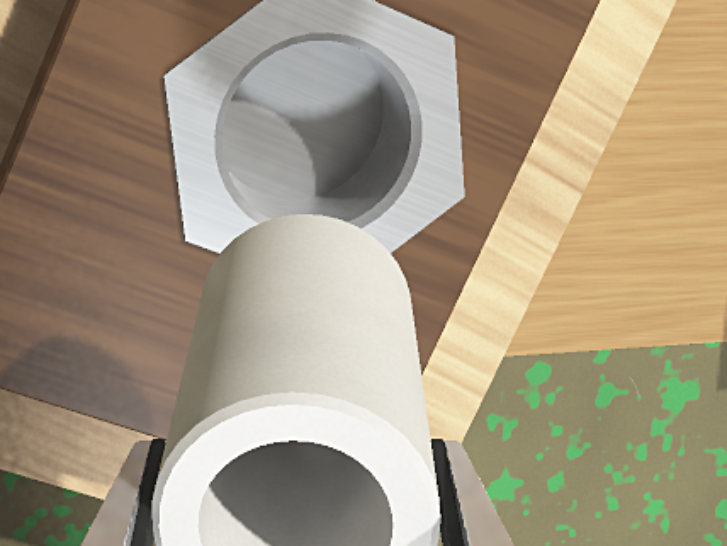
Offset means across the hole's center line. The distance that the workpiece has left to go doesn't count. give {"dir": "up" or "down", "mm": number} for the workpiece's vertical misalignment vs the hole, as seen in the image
{"dir": "down", "mm": 19.5}
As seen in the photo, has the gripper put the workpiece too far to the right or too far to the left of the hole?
It has put it too far to the left.
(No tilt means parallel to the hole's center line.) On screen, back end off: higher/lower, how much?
Lower, 4°
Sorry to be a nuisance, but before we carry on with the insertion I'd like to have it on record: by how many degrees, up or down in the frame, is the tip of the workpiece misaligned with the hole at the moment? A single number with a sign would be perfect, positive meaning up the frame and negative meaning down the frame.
+4°
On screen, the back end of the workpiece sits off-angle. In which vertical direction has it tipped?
Down
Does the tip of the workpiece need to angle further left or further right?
Further left
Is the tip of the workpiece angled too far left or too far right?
Too far right
